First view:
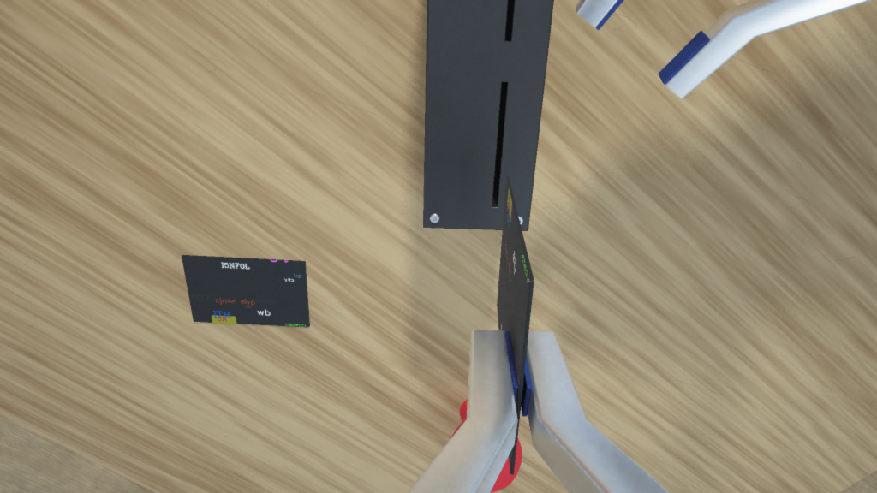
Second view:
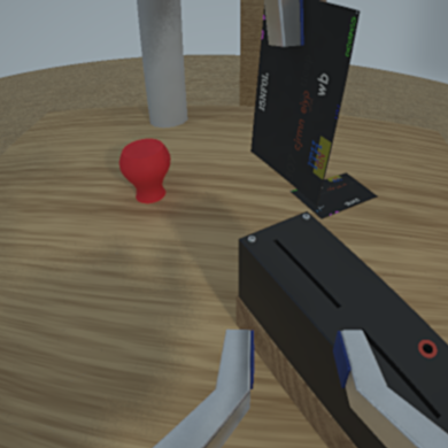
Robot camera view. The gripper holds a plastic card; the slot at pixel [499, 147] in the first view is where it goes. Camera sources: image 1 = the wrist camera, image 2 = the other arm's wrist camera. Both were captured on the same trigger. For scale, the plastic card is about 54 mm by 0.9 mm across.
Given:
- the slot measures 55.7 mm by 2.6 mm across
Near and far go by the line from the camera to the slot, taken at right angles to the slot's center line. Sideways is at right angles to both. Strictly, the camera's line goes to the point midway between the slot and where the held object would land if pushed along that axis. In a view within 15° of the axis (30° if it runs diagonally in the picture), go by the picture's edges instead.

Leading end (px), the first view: (502, 244)
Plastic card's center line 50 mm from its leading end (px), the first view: (510, 308)
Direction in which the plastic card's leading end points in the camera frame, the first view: [0.07, -0.38, 0.92]
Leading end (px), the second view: (281, 175)
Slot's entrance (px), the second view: (305, 270)
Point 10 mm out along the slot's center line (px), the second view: (307, 257)
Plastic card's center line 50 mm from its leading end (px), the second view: (295, 79)
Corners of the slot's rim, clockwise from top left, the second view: (272, 240), (276, 238), (341, 305), (337, 308)
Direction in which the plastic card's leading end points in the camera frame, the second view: [-0.07, 0.68, 0.73]
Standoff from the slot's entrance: 42.2 mm
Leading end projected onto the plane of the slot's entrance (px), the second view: (275, 238)
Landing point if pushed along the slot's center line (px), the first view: (493, 208)

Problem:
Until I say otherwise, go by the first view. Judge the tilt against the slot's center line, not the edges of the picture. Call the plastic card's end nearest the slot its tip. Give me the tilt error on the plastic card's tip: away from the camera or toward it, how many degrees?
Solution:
Away from the camera, 2°

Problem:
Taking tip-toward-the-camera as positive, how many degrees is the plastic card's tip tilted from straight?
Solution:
-2 degrees

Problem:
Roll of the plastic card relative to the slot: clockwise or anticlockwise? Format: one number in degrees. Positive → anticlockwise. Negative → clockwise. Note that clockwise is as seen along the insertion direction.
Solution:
1

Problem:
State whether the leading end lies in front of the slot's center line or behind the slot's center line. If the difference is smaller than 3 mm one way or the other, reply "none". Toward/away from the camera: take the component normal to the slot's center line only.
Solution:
Behind

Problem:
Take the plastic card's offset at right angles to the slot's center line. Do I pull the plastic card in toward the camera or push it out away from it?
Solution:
Pull it in toward the camera, 26.0 mm.

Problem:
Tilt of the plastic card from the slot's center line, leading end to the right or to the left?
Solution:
Right

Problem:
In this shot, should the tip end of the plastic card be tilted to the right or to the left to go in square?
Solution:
It should be tilted to the left.

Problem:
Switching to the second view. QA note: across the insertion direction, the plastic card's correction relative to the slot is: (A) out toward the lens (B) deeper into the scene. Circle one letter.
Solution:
A

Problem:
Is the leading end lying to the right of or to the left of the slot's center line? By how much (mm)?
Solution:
Left, 18.6 mm

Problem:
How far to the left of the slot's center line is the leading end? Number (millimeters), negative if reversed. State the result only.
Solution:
18.6
